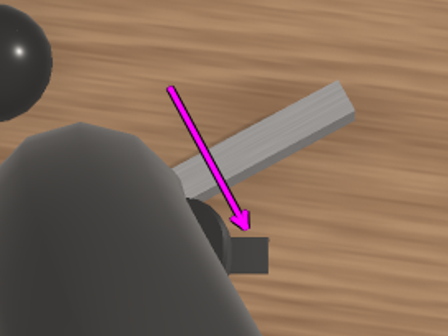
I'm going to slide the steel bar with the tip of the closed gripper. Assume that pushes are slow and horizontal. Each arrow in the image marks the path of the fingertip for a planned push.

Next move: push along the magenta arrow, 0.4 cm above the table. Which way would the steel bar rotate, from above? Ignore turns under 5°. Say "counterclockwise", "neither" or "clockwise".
counterclockwise
